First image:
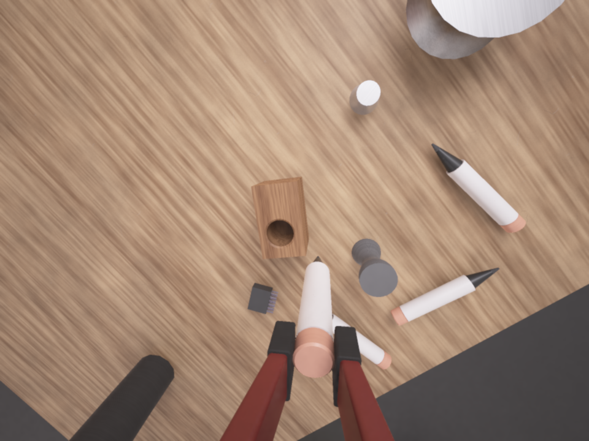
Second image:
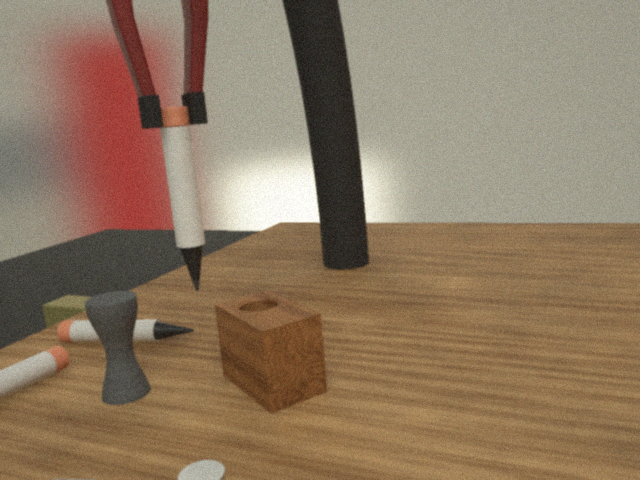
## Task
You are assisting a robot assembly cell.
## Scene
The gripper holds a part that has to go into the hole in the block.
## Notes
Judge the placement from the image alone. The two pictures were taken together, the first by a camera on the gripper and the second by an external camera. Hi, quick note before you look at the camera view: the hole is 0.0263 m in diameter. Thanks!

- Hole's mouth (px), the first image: [279, 233]
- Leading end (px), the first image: [318, 257]
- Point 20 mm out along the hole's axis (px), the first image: [276, 240]
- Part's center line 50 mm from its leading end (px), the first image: [316, 283]
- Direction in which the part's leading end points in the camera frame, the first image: [0.11, -0.24, 0.96]
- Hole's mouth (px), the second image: [258, 304]
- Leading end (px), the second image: [197, 290]
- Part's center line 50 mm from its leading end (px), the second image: [187, 218]
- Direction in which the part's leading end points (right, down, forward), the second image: [0.08, 0.97, 0.22]
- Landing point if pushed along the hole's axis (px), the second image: [199, 309]
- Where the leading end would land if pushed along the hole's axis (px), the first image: [318, 251]
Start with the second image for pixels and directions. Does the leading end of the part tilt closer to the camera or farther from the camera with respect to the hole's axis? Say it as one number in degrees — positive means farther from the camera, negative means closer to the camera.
0
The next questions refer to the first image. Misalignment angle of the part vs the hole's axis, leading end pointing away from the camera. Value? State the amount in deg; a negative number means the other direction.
0
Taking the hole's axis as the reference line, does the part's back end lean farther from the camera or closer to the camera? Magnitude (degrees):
0°
